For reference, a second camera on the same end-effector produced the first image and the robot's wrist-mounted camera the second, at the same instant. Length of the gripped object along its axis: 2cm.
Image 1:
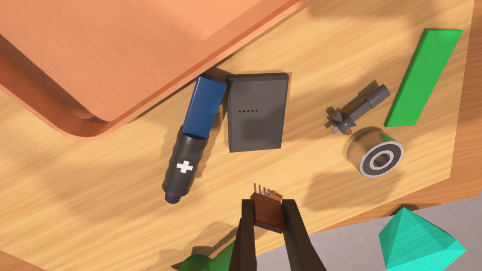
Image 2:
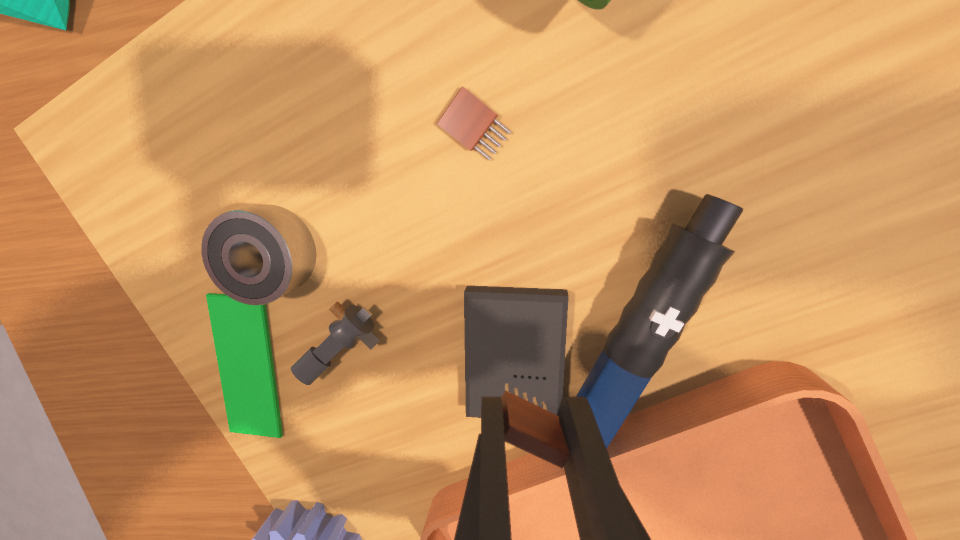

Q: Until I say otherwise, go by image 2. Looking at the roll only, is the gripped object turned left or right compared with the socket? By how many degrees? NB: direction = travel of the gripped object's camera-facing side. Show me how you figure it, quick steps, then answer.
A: Across its tip, its midline runs from [504, 384] to [545, 404]
Matched to the socket, that would run from [502, 394] to [548, 394]
So it's rolled about 28° right
Answer: right, 28°
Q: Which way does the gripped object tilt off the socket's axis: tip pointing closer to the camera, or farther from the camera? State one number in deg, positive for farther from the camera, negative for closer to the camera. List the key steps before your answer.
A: Tip at [525, 394]
20 mm back along its center line: [536, 447]
If it were straight, that would be at [521, 452]
The difference has a component of 5.3 px closer to the camera
At about 4.33 px/mm, that's 5.3 / 4.33 = 1.2 mm
Its tail end leans asin(1.2 / 20) = 3° that way, so its tip points farther from the camera
Answer: 3
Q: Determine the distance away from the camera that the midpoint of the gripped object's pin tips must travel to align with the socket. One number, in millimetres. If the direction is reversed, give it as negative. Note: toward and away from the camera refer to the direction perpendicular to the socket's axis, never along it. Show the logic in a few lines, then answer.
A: Image 2: tip at [525, 394], socket at [529, 377]
Image 1: tip at [264, 187], socket at [248, 111]
Let g be the gap along the axis, d the offset away from image 2's camera, and s the offset to the right in image 2
s ≈ -1.0 mm
In image 2 it looks 3.9 mm out along the axis: 0.51 g + 0.86 d + 0.01 s = 3.9
In image 1 it looks 35.6 mm out along the axis: 0.44 g - 0.83 d - 0.33 s = 35.6
Solving: g = 41.9 mm, d = -20.3 mm
Answer: 20.3
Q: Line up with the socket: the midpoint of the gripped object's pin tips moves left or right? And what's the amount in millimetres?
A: right, 1.0 mm
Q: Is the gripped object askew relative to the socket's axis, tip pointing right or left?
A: left
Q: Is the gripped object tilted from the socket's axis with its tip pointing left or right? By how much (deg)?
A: left, 8°
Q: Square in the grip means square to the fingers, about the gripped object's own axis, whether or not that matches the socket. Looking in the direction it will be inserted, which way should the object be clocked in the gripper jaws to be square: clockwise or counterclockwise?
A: Counterclockwise
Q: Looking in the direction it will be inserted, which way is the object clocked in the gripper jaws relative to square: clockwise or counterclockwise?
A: Clockwise
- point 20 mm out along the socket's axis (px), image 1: [254, 127]
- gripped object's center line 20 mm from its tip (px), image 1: [269, 227]
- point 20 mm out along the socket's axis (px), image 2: [528, 412]
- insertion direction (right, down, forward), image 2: [0.14, -0.28, 0.95]
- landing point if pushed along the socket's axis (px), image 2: [529, 324]
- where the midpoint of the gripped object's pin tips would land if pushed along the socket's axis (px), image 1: [249, 140]
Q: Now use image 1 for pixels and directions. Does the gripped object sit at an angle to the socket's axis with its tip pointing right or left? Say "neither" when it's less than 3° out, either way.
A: right
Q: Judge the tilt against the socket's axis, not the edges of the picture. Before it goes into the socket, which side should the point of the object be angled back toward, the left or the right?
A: It should be angled back toward the left.
